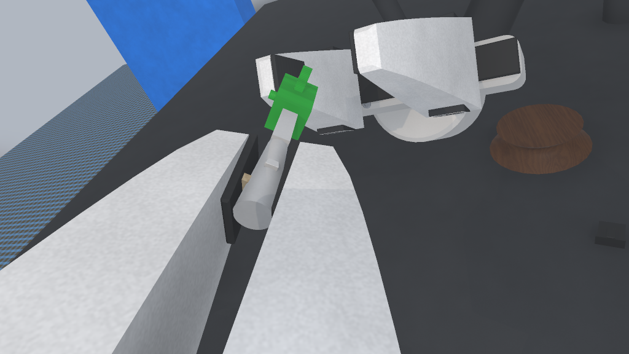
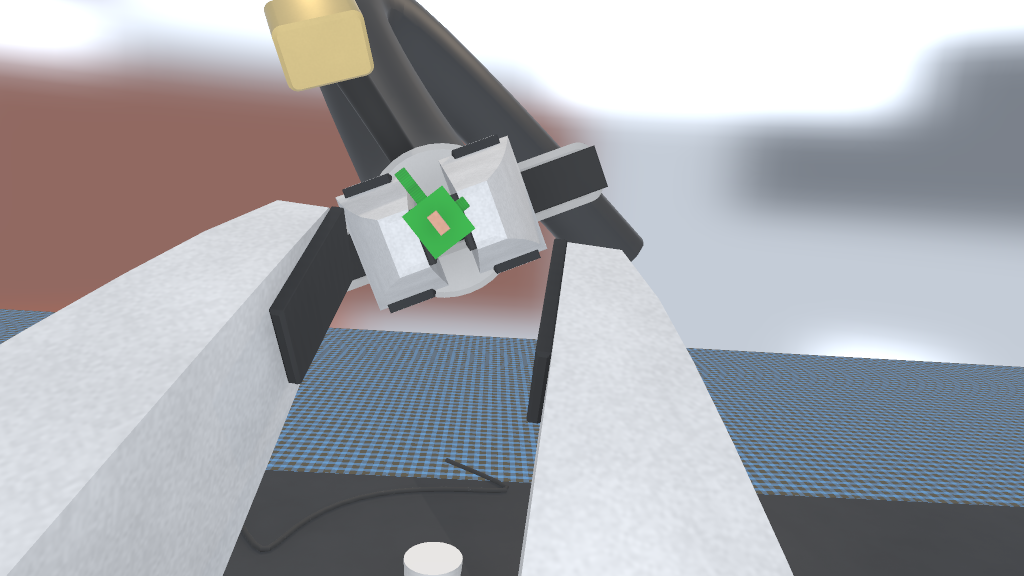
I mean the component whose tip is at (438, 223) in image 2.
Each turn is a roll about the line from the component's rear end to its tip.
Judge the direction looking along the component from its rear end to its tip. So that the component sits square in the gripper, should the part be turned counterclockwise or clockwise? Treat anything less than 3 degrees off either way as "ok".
Counterclockwise

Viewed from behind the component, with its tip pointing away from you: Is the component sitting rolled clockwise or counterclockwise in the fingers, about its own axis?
Clockwise

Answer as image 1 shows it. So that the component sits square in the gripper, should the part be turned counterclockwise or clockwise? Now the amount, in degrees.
17.6 degrees counterclockwise

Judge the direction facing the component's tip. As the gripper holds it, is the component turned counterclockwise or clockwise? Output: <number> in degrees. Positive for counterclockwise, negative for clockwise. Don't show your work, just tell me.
17.6
